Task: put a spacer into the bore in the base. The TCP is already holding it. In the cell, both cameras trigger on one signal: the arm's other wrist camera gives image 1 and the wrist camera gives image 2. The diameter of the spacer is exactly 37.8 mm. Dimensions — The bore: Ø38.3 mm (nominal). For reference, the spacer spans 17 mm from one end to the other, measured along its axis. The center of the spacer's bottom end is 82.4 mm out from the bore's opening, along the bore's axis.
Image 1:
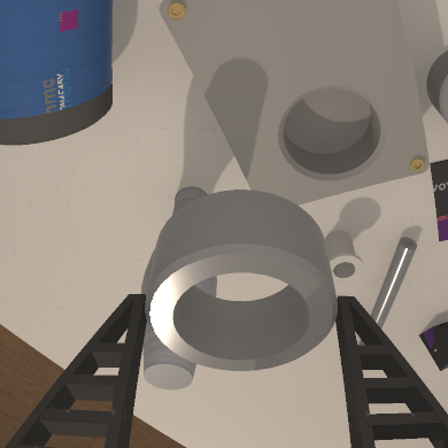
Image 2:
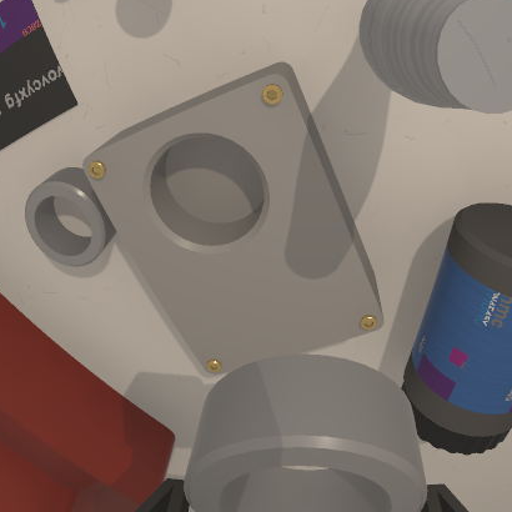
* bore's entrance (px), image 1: (333, 135)
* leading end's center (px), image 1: (241, 261)
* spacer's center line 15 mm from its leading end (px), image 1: (241, 313)
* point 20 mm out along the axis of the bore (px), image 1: (342, 161)
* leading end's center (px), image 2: (307, 429)
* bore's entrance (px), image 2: (204, 196)
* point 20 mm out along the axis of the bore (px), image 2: (189, 224)
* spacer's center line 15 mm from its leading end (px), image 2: (305, 500)
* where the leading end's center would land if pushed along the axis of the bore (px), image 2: (311, 225)
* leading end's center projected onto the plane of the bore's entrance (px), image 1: (242, 110)

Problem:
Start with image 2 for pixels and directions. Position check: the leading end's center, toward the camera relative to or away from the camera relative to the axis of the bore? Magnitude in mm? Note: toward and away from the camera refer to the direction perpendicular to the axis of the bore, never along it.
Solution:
0 mm

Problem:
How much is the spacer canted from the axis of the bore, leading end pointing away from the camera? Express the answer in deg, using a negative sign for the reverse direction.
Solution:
0
